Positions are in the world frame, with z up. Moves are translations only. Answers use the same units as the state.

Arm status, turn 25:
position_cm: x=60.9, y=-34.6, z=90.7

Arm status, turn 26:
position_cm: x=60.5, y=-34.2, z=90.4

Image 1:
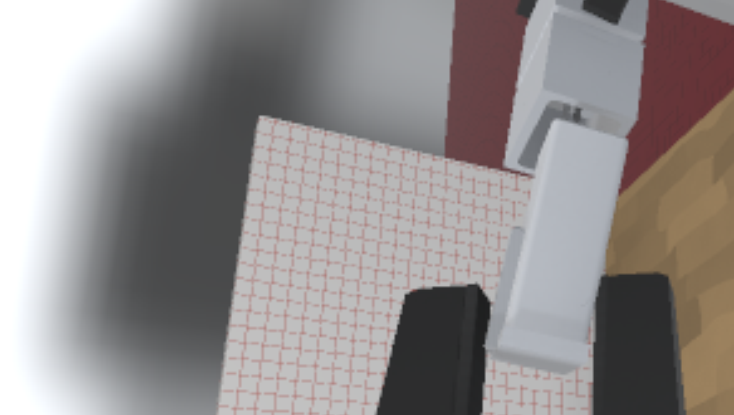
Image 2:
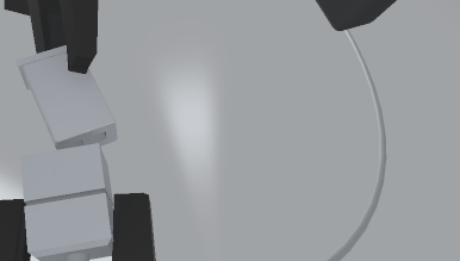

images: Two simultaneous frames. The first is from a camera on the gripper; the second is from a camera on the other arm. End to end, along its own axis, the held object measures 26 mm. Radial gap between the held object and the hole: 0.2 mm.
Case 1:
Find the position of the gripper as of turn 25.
x=60.9, y=-34.6, z=90.7

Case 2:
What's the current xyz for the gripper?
x=60.5, y=-34.2, z=90.4

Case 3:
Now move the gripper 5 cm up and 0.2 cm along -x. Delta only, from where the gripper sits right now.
x=-0.2, y=0.0, z=5.0
